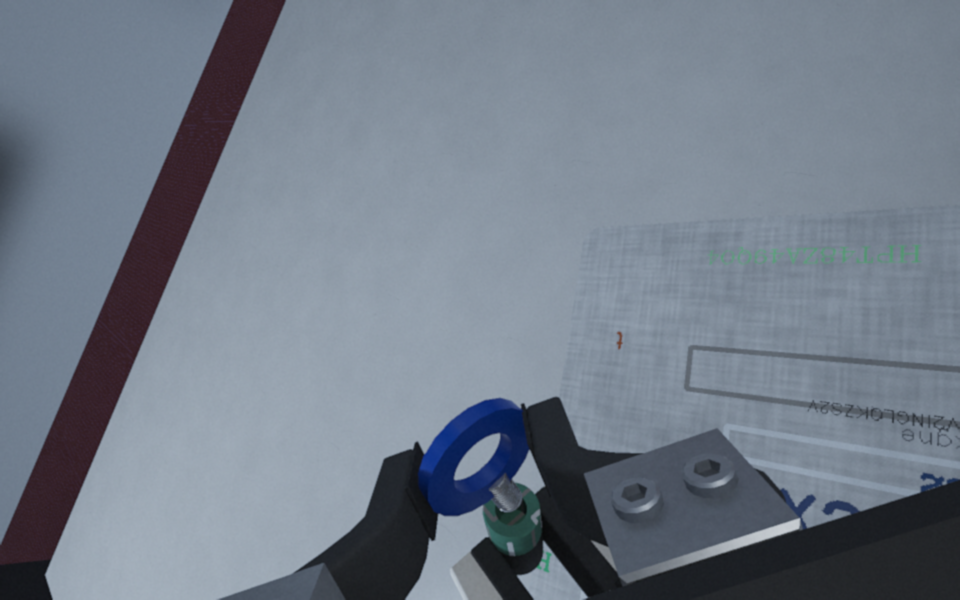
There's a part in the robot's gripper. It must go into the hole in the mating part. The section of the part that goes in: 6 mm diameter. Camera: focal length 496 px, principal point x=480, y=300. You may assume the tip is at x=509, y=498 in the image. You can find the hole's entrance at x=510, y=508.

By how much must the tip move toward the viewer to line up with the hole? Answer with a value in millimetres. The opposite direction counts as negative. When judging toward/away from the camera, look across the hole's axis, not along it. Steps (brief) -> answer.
Tip at x=509, y=498, hole at x=510, y=508
Gap along the axis ≈ 2.5 mm
Pushed straight in, it lands at x=510, y=503
Its miss has a component of 5.4 px away from the viewer
Scale that way ≈ 4.6 px/mm
Offset = 5.4 / 4.6 = 1.2 mm
Answer: 1.2

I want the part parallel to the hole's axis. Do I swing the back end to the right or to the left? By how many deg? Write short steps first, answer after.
Tip at x=509, y=498
30 mm back along its center line: x=459, y=432
If it were straight, that would be at x=494, y=422
The difference has a component of 36.1 px to the left
At about 5.82 px/mm, that's 36.1 / 5.82 = 6.2 mm
Its back end leans asin(6.2 / 30) = 12° that way, so its tip points to the right
Answer: Right, 12°

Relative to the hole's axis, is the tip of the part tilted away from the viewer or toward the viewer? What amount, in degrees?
0°

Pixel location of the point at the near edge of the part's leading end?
x=511, y=512

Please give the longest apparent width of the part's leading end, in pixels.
28 px

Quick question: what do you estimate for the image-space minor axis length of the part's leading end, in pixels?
25 px

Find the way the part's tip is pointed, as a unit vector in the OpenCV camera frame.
[0.32, 0.65, 0.68]

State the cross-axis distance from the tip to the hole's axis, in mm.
1.2 mm
